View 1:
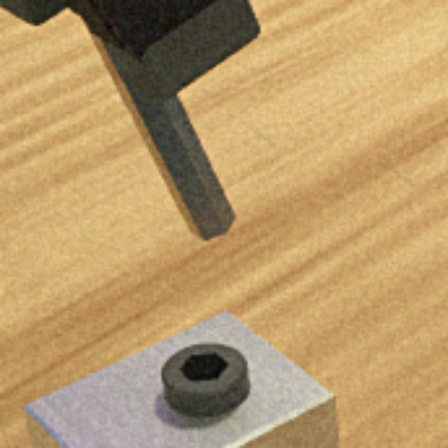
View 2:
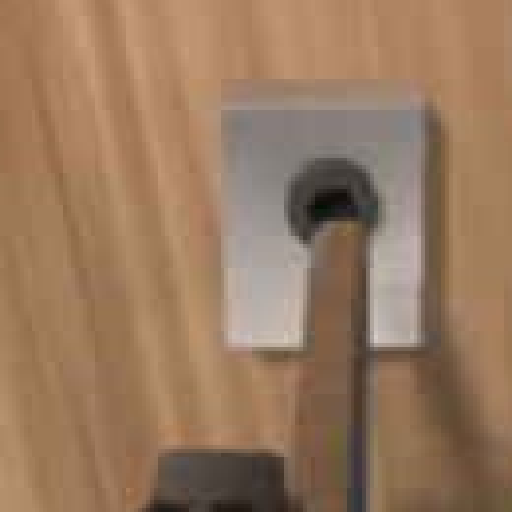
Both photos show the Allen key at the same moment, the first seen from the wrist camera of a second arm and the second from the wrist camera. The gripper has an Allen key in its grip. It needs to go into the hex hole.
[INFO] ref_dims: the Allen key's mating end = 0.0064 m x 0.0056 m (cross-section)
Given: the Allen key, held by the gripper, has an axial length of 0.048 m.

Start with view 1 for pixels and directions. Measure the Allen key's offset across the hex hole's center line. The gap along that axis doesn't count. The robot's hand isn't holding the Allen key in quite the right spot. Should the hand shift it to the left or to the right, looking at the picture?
It should shift it to the left.
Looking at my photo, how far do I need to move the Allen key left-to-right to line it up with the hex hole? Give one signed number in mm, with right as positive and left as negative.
-4 mm
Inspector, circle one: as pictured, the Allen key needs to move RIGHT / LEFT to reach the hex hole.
Left
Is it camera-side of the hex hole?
No.
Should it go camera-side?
Yes.
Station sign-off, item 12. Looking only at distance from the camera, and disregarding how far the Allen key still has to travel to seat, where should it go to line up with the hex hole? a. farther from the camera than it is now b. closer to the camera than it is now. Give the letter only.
b
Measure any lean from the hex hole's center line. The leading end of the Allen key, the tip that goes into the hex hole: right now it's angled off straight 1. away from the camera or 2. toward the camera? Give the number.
1
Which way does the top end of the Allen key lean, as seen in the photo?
Left
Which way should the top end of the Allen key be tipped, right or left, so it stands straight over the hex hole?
It should be tipped right.
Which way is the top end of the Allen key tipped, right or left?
It's tipped left.
